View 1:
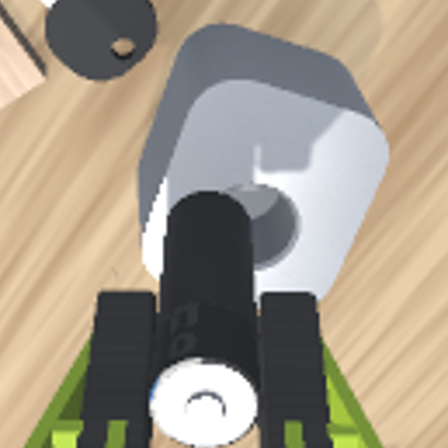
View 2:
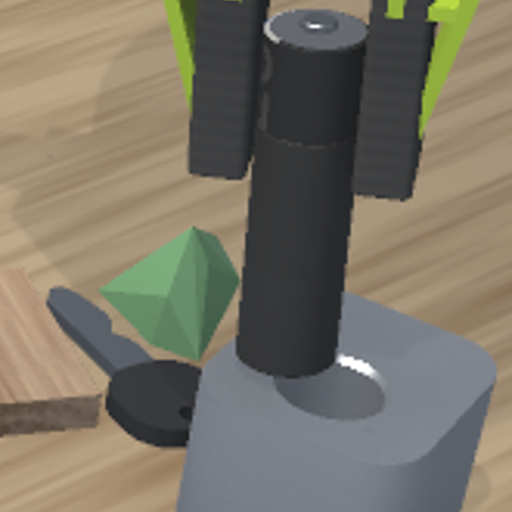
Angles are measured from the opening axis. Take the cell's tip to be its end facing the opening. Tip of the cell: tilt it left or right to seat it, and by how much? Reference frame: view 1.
Left by 5°
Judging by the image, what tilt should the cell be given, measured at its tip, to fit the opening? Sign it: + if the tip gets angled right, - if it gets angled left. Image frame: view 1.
-5°
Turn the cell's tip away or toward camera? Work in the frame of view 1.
toward
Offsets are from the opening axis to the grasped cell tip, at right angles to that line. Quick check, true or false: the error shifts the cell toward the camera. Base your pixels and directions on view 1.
True
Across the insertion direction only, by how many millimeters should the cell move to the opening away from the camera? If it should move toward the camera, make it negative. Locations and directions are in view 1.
+3.0 mm
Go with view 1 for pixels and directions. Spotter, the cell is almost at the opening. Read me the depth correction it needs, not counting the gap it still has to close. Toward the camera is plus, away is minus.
-3.0 mm
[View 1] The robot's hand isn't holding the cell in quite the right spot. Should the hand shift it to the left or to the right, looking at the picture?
It should shift it to the right.
